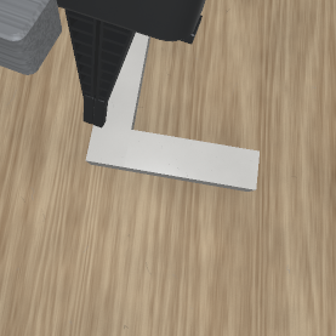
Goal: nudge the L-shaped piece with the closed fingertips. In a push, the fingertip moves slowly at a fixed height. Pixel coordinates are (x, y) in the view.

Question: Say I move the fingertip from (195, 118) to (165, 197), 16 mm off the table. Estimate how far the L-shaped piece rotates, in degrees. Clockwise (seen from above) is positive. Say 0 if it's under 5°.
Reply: 31
